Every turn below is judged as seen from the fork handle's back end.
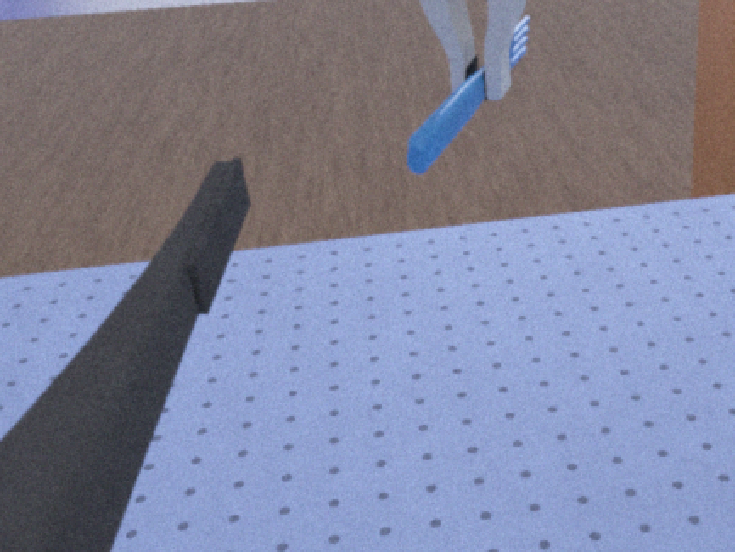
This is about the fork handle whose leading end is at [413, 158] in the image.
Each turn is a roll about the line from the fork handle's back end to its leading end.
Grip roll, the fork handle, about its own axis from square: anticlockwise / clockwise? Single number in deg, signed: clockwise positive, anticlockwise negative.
-7

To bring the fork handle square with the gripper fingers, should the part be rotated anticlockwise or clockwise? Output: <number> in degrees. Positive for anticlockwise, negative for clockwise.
-7
